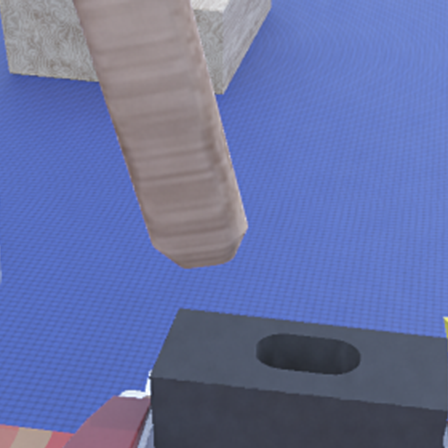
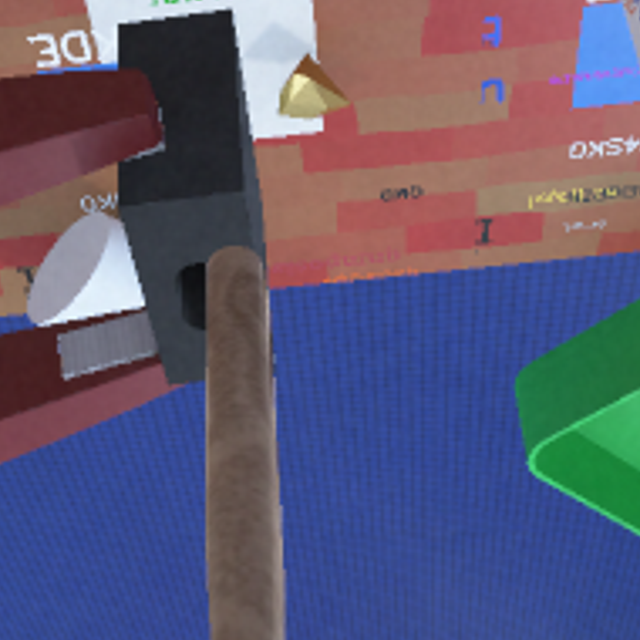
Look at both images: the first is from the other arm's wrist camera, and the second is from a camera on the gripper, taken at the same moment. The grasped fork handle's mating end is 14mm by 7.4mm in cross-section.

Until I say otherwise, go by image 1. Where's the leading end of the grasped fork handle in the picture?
(206, 259)

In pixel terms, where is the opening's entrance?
(307, 353)

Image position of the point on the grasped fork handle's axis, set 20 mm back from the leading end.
(168, 125)

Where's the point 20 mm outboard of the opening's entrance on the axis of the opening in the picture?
(315, 229)

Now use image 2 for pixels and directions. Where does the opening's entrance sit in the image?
(207, 297)

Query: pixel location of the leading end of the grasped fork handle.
(238, 273)

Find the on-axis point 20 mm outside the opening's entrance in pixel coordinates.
(212, 406)

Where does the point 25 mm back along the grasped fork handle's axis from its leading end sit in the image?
(241, 391)

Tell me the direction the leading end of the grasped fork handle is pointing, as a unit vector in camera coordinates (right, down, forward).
[-0.01, -0.69, 0.73]

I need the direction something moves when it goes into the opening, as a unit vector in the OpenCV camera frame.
[-0.04, -0.84, 0.54]

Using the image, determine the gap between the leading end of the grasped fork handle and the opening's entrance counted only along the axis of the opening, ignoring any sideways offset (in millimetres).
10.1

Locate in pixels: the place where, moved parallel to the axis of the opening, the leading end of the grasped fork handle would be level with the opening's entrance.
(235, 217)

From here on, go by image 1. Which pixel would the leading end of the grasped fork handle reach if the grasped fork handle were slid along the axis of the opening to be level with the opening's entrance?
(207, 318)

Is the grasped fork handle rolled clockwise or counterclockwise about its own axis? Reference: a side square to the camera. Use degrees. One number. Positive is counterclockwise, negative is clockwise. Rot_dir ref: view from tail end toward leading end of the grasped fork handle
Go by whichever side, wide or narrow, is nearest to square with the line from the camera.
-18

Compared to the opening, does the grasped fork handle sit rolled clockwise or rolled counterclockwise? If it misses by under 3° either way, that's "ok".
ok

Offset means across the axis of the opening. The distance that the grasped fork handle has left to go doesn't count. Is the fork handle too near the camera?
No

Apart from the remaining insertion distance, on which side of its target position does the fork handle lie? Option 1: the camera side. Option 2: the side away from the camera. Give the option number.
2

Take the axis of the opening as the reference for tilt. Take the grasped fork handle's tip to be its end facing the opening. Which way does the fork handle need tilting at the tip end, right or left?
Left

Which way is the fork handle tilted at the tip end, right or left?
Right

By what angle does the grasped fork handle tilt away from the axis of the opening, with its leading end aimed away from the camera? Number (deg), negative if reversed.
-2

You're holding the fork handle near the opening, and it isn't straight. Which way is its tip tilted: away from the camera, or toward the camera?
toward

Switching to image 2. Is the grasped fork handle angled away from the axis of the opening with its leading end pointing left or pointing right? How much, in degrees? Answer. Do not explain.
1° right
